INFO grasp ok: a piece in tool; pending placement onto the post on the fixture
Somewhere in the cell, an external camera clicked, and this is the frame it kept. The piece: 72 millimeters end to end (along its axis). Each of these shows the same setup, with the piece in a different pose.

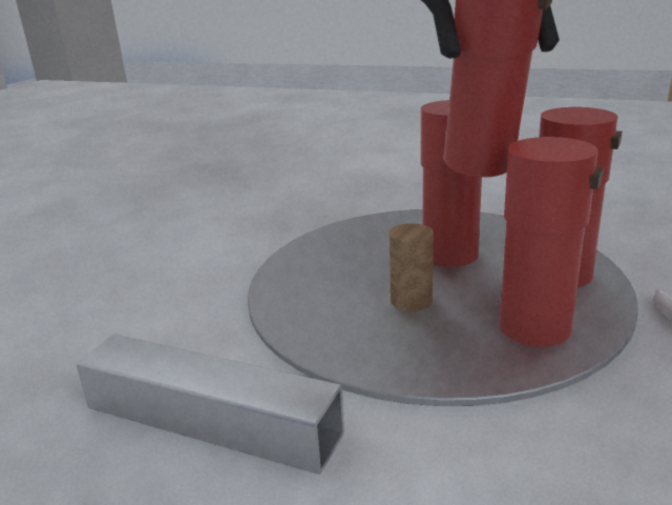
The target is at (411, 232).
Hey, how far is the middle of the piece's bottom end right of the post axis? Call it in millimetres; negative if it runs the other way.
+26.0
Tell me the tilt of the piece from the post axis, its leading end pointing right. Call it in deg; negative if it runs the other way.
-4

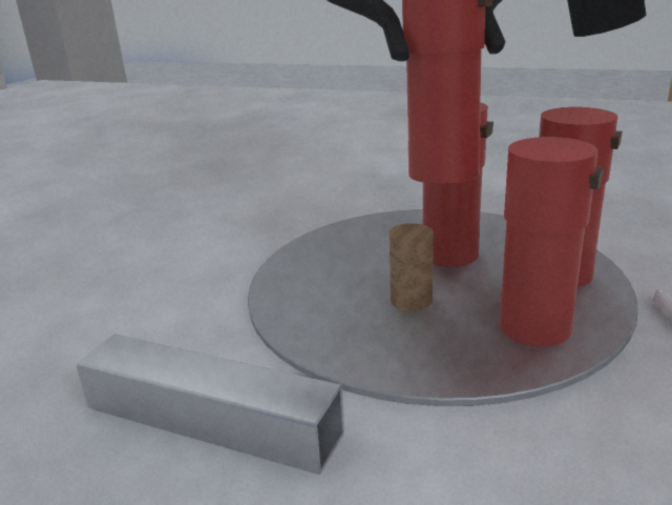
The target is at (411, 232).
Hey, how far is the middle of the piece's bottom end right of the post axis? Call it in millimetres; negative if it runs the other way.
+12.7
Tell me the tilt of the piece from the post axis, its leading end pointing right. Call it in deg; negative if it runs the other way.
+1

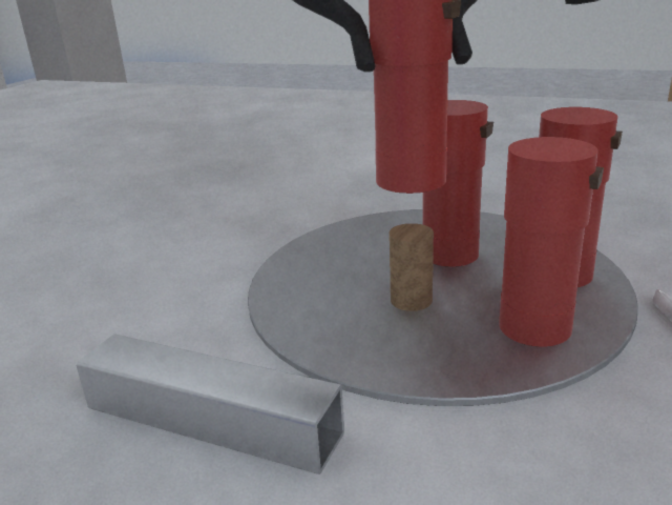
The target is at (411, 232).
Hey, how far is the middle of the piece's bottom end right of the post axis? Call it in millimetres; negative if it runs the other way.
0.0
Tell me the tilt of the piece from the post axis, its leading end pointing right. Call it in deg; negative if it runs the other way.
0

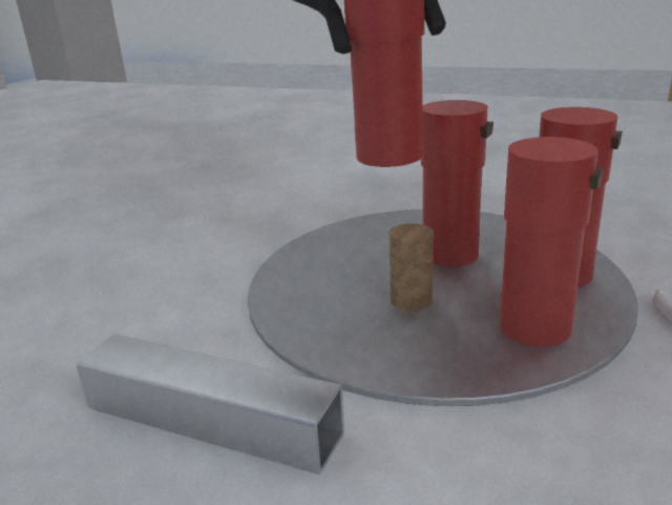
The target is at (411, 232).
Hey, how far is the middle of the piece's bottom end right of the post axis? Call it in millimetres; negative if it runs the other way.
-8.2
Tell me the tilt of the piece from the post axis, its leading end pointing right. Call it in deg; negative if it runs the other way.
+1
